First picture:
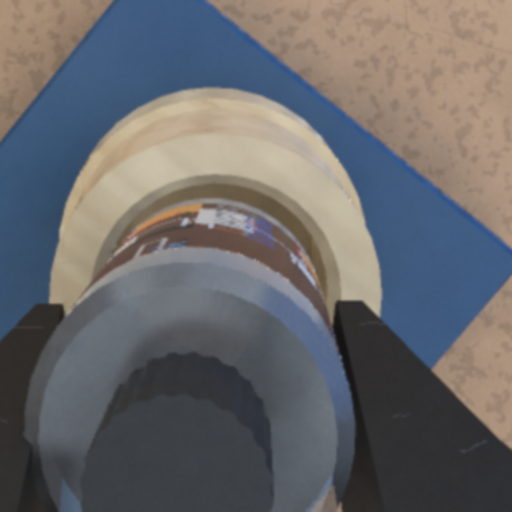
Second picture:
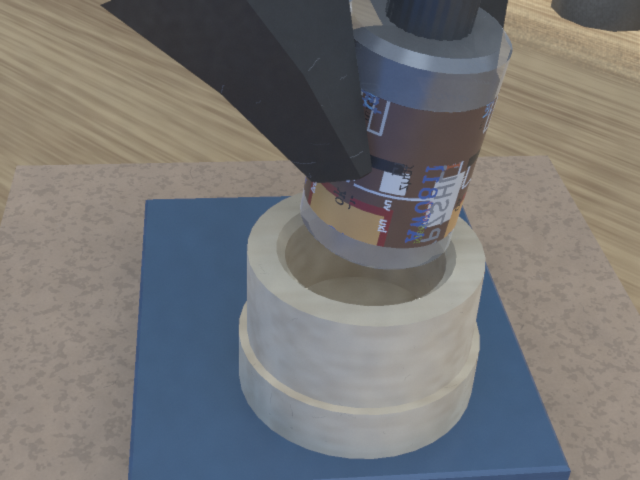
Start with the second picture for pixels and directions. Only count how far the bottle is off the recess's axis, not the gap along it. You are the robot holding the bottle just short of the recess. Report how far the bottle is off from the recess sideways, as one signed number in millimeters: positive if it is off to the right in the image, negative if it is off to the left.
+1.3 mm

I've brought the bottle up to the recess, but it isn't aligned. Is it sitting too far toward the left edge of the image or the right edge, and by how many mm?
The right edge, 1.3 mm

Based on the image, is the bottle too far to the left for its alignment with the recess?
No

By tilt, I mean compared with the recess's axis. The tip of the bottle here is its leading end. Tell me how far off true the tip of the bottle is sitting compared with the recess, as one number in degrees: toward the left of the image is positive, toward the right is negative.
8°

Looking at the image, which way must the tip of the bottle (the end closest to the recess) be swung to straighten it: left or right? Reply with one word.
right

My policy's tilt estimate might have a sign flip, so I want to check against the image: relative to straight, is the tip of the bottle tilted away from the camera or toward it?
The tip is tilted away from the camera.

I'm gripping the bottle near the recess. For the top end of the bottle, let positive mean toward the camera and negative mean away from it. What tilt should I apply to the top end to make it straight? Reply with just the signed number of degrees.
-2

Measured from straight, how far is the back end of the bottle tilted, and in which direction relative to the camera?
2°, toward the camera
